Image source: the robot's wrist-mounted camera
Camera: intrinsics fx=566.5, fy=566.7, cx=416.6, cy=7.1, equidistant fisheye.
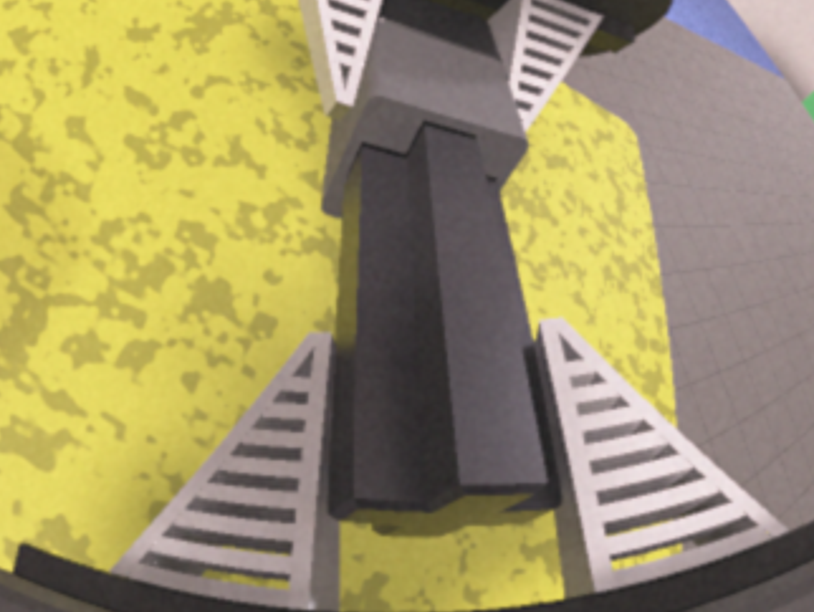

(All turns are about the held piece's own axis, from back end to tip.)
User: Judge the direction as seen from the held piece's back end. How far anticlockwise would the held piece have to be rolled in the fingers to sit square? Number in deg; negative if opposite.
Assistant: 25.4

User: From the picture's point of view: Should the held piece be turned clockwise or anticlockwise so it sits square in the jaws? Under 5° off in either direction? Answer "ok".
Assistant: Anticlockwise
